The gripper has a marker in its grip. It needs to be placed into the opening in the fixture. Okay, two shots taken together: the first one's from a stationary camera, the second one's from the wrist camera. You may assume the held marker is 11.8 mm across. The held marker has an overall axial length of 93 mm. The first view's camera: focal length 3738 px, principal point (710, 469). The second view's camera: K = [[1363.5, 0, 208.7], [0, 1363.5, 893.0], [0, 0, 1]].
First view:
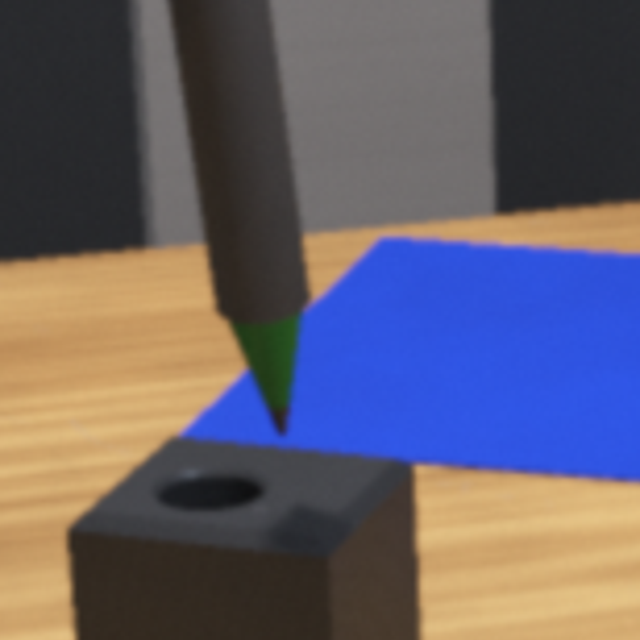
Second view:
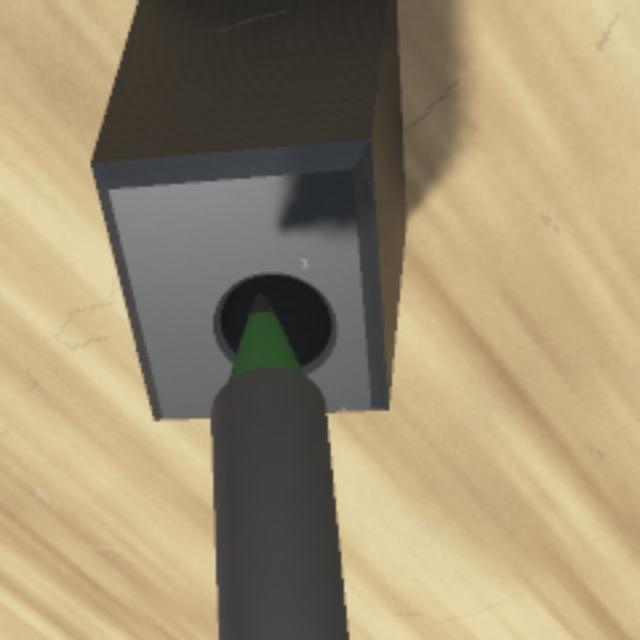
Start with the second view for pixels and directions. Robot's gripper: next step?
Tilt the marker's tail end 8.8° left, pivoting on its leading end. Move the marker 2.2 mm right and 10.2 mm away from the camera. Then guide it straight in.
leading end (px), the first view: (282, 434)
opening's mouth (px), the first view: (210, 488)
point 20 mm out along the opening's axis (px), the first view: (201, 339)
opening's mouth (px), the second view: (275, 329)
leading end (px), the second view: (260, 298)
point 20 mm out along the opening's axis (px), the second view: (255, 446)
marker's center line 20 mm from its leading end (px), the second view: (269, 425)
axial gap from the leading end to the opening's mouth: 8.7 mm
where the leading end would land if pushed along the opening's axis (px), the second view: (269, 248)
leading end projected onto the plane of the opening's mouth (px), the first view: (285, 498)
